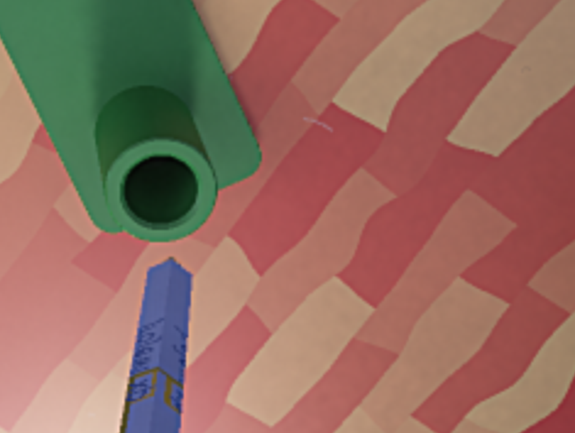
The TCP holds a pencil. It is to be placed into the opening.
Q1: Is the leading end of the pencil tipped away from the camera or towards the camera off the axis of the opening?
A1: away
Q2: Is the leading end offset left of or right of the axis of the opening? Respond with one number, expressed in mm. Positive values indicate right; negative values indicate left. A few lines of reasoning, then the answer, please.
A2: Leading end at (172, 258), opening at (161, 191)
Gap along the axis ≈ 24.3 mm
Pushed straight in, it lands at (155, 196)
Its miss has a component of 7.0 px left
Scale that way ≈ 5.77 px/mm
Offset = 7.0 / 5.77 = 1.2 mm
Final answer: -1.2
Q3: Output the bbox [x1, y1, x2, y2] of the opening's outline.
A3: [123, 156, 198, 226]
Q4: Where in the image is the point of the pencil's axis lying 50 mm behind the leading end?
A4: (152, 414)
